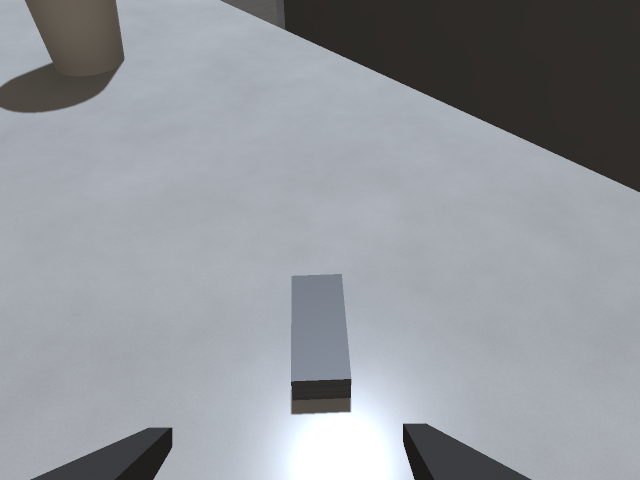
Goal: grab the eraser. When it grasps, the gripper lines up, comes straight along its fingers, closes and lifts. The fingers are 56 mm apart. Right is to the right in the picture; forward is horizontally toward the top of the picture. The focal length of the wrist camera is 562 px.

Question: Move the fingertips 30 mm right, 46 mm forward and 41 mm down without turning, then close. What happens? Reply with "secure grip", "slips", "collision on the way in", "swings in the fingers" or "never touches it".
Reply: collision on the way in

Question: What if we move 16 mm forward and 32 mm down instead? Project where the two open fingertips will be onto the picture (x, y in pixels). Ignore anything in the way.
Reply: (203, 443) and (388, 440)

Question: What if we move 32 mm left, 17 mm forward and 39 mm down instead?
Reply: (105, 453) and (284, 450)

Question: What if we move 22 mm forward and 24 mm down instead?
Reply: (202, 410) and (388, 407)

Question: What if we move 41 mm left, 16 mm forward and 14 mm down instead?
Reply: (47, 414) and (245, 411)

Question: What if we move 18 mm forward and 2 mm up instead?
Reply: (184, 368) and (395, 365)

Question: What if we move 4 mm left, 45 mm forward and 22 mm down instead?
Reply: (199, 345) and (368, 342)
